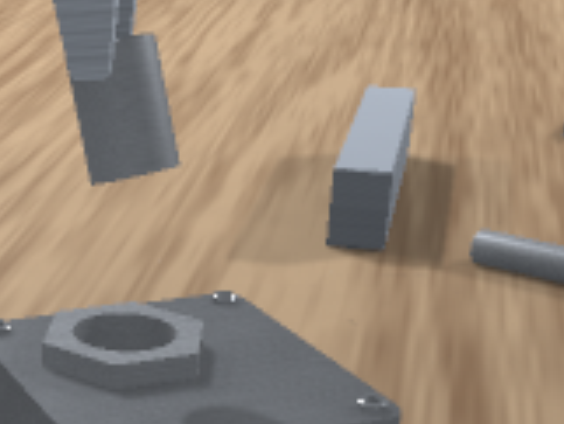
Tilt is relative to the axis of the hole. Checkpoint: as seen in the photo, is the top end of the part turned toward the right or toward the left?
left
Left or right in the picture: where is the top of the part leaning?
Left
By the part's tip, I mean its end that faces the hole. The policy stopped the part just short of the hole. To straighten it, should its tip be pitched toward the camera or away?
Its tip should be pitched away from the camera.
